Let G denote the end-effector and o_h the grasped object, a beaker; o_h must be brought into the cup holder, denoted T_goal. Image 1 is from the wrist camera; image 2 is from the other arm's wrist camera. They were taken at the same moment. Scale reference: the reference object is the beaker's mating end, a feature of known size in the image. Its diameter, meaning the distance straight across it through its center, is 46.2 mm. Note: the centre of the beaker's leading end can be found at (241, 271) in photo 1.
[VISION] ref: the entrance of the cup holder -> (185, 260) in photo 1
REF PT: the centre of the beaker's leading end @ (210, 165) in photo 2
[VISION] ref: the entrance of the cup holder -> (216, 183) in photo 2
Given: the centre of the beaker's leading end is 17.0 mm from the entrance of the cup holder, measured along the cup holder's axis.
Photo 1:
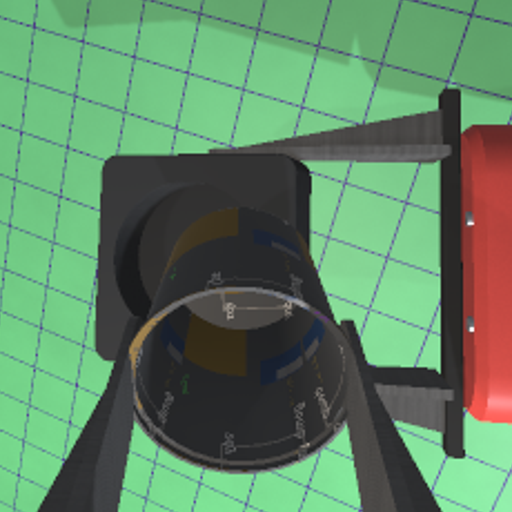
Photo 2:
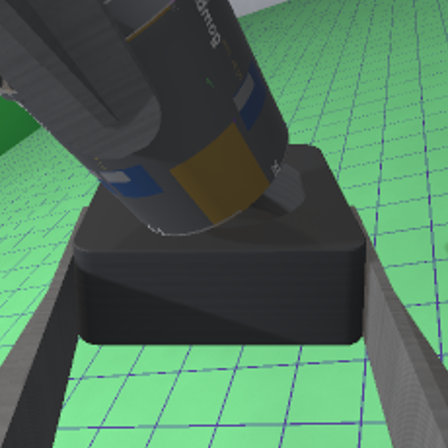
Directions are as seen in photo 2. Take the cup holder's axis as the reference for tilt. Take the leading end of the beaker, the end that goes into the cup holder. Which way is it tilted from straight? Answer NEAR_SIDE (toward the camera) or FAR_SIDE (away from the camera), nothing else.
FAR_SIDE

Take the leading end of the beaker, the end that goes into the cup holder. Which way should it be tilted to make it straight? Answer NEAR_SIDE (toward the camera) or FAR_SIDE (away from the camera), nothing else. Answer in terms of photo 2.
NEAR_SIDE

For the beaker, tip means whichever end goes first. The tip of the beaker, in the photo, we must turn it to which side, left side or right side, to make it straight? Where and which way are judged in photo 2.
left

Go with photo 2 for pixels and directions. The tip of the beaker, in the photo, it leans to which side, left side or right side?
right

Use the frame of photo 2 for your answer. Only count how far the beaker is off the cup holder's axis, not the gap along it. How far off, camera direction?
26.1 mm too close to the camera.

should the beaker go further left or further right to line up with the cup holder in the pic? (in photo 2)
further right

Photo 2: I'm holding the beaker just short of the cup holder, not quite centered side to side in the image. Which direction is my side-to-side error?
Leftward.

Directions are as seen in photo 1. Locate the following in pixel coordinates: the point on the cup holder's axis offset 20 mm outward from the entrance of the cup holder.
(163, 263)

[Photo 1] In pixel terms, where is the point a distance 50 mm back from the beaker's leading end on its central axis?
(240, 378)

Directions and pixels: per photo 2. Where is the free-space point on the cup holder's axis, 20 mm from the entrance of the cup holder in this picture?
(215, 123)

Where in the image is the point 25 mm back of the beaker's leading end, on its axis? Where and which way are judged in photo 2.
(162, 96)

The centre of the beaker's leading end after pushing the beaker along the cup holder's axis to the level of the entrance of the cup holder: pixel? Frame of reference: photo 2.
(211, 223)

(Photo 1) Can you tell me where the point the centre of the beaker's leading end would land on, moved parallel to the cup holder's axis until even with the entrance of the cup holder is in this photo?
(255, 268)

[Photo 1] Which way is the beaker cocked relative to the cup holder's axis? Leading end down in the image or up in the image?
Up

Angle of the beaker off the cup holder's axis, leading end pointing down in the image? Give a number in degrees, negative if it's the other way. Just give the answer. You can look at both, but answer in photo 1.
-31
